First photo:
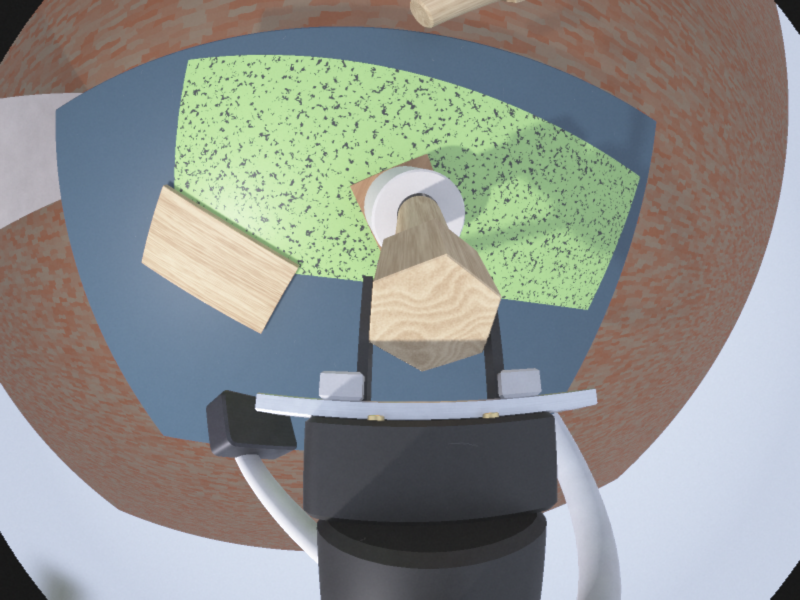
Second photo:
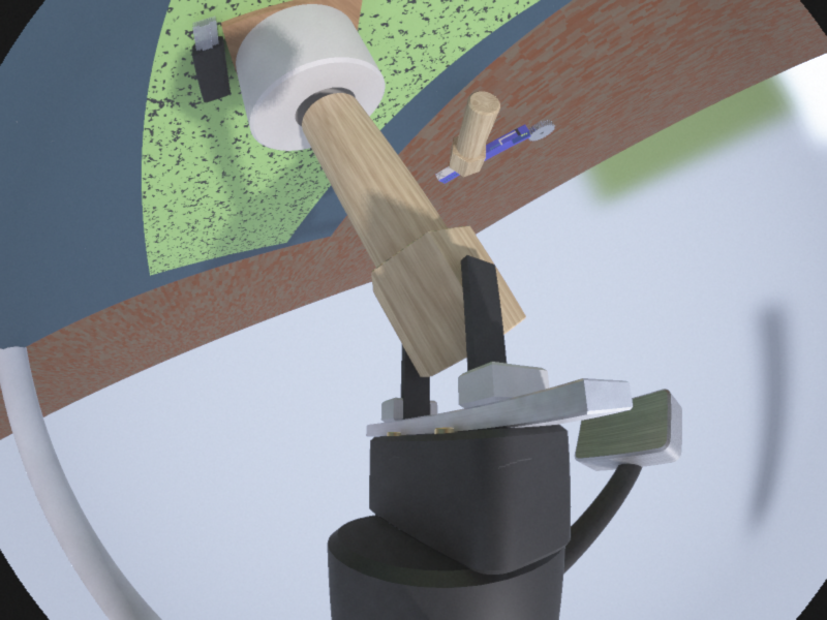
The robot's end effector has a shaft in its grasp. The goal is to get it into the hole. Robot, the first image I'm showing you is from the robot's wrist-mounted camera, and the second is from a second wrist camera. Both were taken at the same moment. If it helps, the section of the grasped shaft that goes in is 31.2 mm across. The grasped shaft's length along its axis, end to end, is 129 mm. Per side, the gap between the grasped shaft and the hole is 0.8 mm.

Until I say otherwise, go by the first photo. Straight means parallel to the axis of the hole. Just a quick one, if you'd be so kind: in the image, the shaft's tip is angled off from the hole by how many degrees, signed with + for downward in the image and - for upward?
-2°

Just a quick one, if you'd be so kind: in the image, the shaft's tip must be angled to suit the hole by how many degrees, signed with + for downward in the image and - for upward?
+2°

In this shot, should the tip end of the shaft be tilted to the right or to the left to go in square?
It should be tilted to the left.

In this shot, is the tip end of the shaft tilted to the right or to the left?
It's tilted to the right.

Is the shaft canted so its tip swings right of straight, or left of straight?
Right
